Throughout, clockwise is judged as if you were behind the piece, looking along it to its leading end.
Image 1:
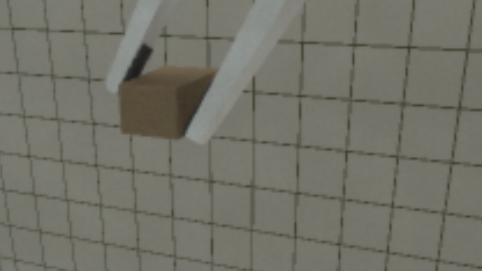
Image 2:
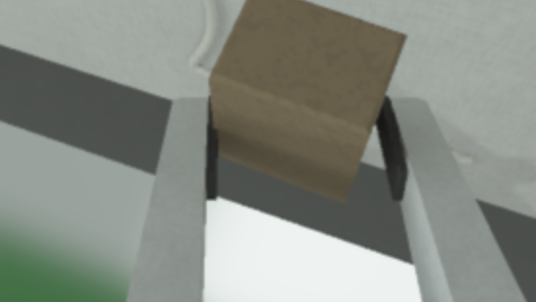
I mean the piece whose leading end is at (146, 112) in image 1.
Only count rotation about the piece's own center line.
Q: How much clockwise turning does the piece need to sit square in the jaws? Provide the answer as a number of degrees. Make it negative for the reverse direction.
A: -23
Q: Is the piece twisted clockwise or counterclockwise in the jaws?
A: clockwise
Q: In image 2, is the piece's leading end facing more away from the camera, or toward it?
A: away
